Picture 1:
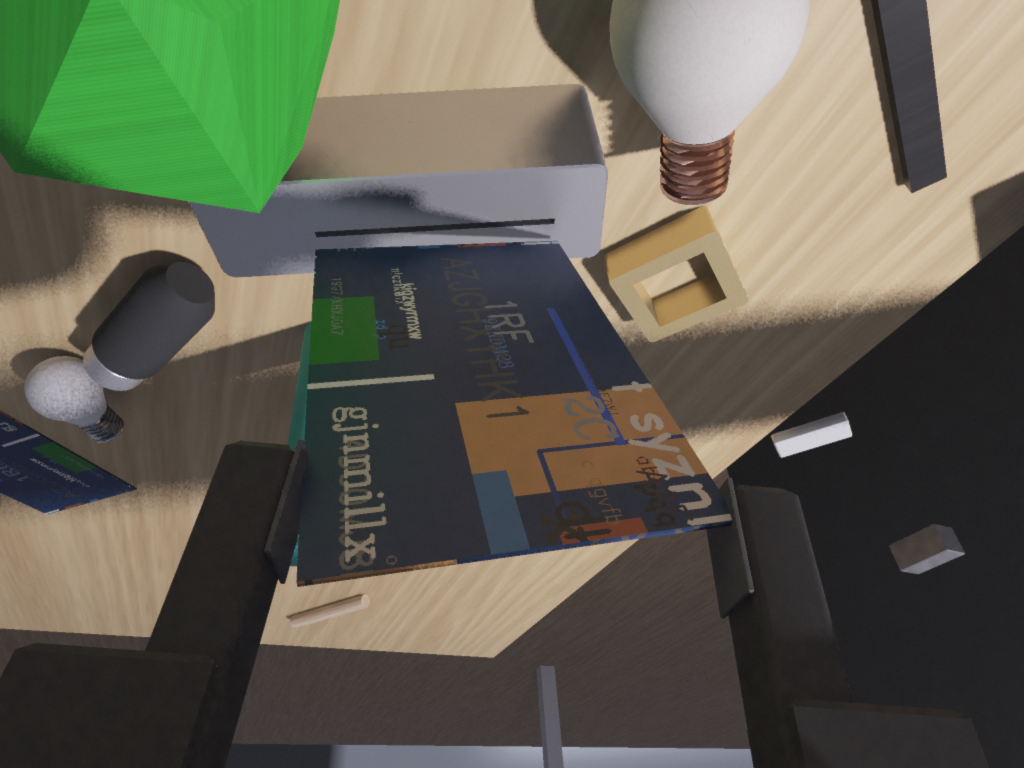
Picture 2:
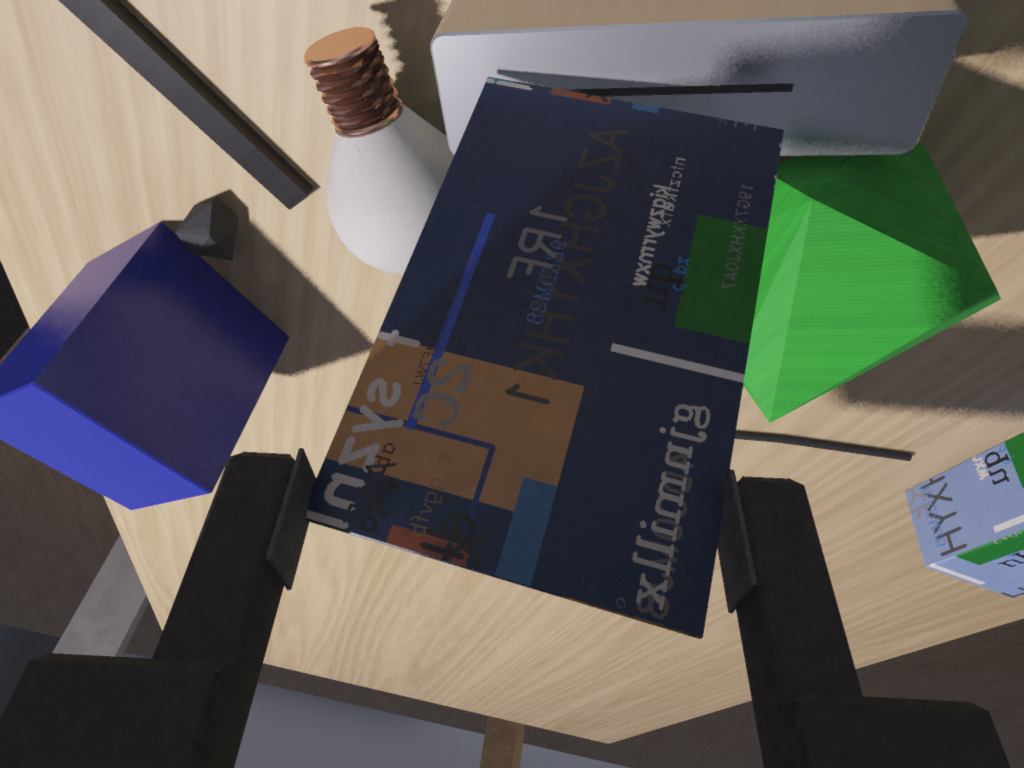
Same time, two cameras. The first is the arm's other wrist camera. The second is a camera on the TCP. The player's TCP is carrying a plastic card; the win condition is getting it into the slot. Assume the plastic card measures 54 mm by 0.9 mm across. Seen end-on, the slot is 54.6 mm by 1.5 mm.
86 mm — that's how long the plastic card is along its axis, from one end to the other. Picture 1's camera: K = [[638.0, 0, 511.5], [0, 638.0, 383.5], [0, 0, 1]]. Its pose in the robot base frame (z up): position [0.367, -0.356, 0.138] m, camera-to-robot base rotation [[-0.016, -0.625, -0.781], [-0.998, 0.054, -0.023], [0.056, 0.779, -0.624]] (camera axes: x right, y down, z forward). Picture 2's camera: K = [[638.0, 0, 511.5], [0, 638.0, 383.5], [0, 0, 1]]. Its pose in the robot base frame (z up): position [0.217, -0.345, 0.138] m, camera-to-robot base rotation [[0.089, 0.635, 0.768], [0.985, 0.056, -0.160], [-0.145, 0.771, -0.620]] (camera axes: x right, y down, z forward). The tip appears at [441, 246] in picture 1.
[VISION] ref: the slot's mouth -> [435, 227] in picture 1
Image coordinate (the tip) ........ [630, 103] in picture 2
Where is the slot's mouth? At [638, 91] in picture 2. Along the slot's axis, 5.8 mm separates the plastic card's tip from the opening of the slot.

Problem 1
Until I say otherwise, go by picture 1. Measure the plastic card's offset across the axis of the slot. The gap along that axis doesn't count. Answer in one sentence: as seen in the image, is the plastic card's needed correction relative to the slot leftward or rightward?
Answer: Its needed correction is leftward.
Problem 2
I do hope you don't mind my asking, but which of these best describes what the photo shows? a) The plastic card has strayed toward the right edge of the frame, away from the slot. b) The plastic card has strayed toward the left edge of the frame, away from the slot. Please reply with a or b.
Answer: a
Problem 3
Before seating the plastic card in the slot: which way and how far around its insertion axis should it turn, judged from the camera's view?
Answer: counterclockwise 7°
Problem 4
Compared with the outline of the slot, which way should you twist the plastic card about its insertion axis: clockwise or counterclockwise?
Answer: Twist it counterclockwise.
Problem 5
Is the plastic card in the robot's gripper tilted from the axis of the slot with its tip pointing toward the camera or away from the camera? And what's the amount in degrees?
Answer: 15° away
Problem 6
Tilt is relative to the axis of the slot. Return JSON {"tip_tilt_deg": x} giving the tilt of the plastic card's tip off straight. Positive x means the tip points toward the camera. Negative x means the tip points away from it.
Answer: {"tip_tilt_deg": -15}
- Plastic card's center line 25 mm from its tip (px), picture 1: [457, 301]
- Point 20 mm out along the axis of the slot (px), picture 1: [433, 287]
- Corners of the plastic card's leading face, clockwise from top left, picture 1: [322, 248], [551, 240], [551, 244], [322, 252]
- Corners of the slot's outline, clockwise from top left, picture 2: [498, 91], [789, 83], [787, 91], [499, 99]
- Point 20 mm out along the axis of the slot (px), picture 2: [635, 149]
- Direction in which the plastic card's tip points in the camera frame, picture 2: [0.28, -0.88, 0.39]
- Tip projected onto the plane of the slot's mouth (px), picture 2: [631, 88]
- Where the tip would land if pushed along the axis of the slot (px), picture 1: [441, 230]
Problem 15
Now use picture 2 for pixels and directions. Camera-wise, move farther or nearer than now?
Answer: Farther
